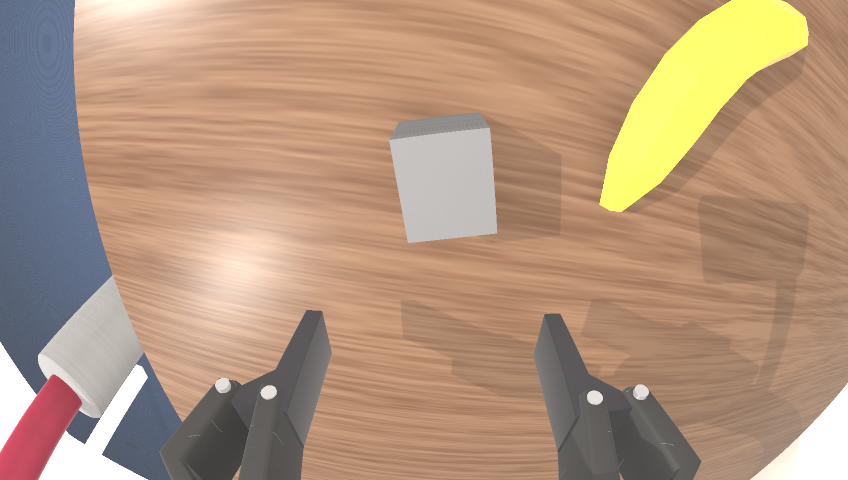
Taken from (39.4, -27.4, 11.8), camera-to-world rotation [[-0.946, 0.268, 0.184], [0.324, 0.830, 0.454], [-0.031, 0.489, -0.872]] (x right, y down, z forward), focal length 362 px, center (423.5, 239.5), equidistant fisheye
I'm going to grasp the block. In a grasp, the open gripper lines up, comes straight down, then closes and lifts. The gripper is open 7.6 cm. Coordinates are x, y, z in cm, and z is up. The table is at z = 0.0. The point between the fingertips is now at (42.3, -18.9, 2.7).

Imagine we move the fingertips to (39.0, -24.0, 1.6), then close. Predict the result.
It's held firmly, and lifts cleanly.

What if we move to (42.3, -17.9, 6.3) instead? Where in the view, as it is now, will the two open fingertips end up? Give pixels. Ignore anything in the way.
(318, 430) and (562, 432)

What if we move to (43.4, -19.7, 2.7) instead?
(291, 322) and (504, 329)
